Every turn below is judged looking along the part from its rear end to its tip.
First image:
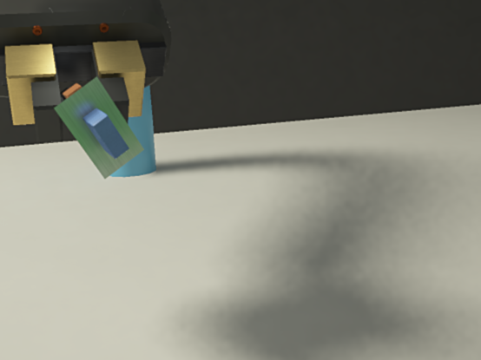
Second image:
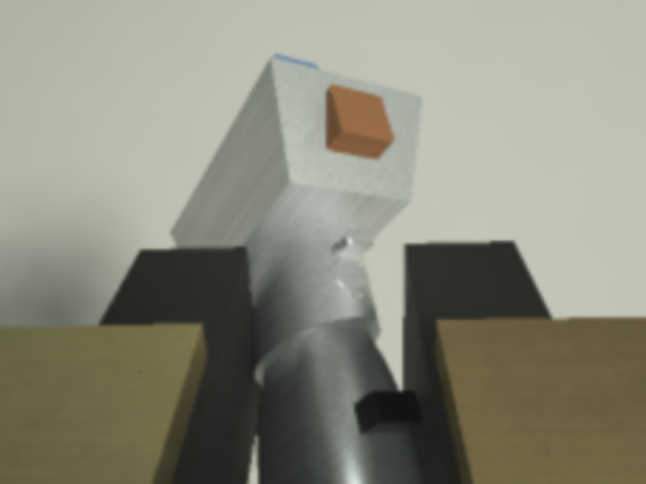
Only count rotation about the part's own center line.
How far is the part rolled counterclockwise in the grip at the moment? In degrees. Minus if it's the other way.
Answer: -30.6

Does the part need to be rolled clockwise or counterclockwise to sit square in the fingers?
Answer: counterclockwise

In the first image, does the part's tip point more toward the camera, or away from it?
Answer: toward
